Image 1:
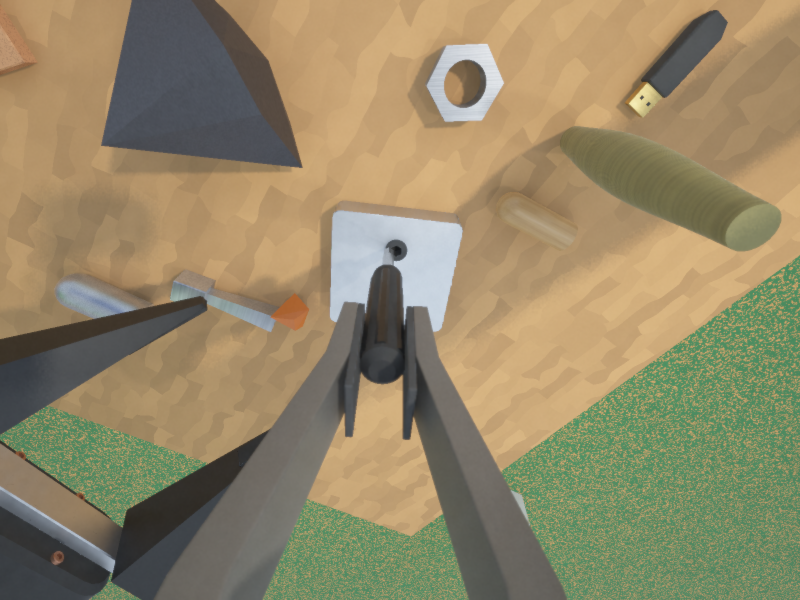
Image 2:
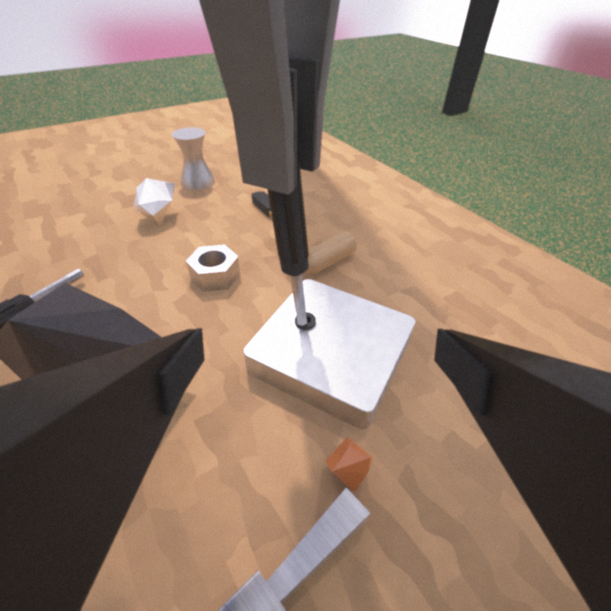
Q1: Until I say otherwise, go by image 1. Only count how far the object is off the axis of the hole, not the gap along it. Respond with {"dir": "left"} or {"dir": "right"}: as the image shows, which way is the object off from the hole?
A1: {"dir": "left"}
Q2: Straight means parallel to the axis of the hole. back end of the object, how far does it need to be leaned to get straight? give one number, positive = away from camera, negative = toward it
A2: +7°
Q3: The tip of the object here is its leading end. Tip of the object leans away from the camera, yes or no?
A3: Yes
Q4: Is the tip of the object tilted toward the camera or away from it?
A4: away
